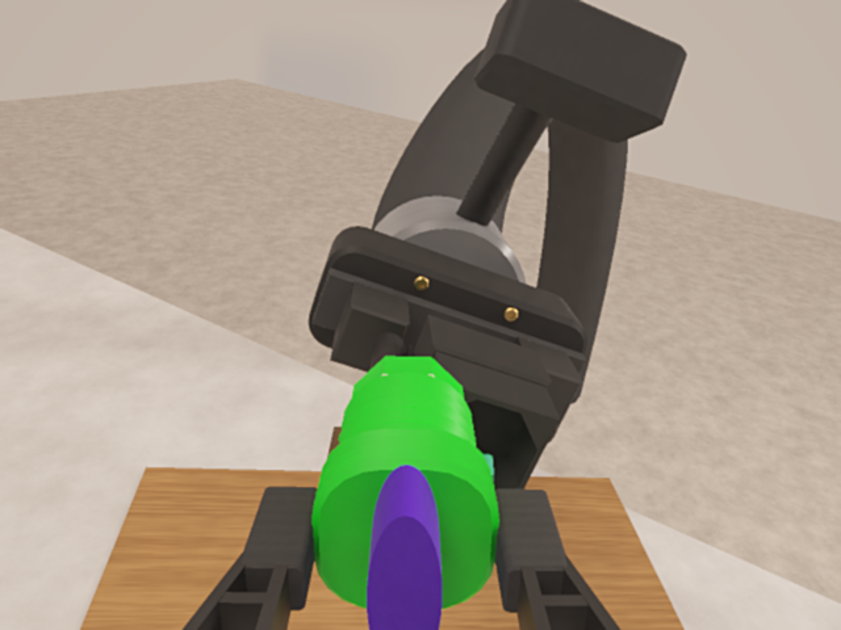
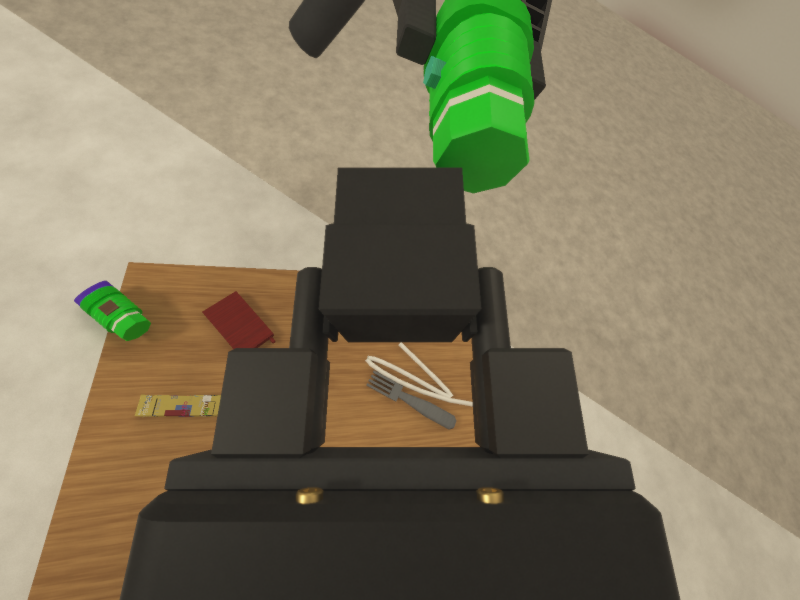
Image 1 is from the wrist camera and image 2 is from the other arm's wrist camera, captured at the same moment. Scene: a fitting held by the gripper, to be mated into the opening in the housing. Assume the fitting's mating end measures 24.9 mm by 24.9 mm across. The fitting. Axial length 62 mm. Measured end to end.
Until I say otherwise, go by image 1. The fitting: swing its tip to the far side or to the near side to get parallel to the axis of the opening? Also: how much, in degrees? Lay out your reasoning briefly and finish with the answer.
If it were straight, the fitting would be seen about 29° from end-on
It's seen about 28° from end-on
Its rear end leans 29 - 28 = 1° to the near side, so its tip points to the far side
Answer: near side, 1°

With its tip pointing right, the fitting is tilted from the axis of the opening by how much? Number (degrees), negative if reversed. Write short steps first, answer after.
Tip at [407, 402]
50 mm back along its center line: [405, 548]
If it were straight, that would be at [416, 551]
The difference has a component of 10.1 px left
At about 6.07 px/mm, that's 10.1 / 6.07 = 1.7 mm
Its rear end leans asin(1.7 / 50) = 2° that way, so its tip points right
Answer: 2

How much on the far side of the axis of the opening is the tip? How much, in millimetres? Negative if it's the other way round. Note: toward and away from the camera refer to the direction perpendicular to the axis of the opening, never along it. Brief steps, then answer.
Image 1: tip at [407, 402], opening at [476, 453]
Image 2: tip at [481, 164], opening at [399, 203]
Let g be the gap along the axis, d the offset away from image 1's camera, and s the offset to the right in image 1
s ≈ -14.9 mm
In image 1 it looks -14.7 mm out along the axis: 0.56 g + 0.83 d + 0.06 s = -14.7
In image 2 it looks 10.5 mm out along the axis: 0.82 g - 0.5 d + 0.28 s = 10.5
Solving: g = 5.5 mm, d = -20.3 mm
Answer: -20.3
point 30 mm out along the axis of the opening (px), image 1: [494, 532]
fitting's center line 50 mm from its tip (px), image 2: [474, 41]
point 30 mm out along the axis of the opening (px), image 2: [399, 127]
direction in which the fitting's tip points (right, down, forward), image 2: [-0.04, 0.95, -0.31]
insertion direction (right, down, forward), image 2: [0.00, 0.95, -0.31]
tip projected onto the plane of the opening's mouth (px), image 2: [482, 180]
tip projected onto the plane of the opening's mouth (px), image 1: [406, 391]

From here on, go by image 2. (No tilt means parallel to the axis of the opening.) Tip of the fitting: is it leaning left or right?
Left.

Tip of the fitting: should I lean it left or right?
Right.
